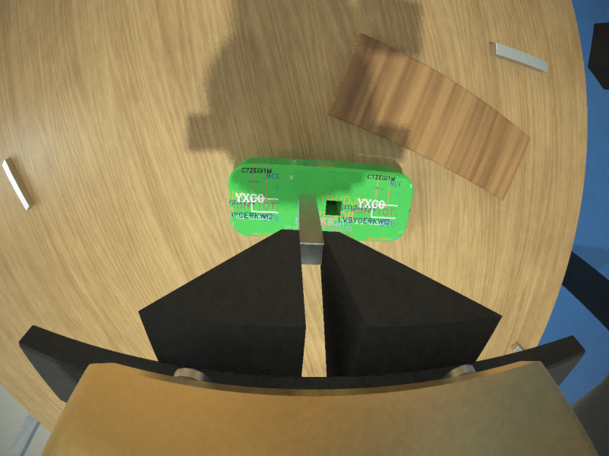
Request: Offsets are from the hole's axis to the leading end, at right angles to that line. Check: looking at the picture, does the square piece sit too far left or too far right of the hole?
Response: Too far left
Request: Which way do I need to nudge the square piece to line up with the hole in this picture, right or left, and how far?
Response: Right, 11.6 mm
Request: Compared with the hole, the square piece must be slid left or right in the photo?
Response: Right
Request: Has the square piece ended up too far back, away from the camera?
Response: No
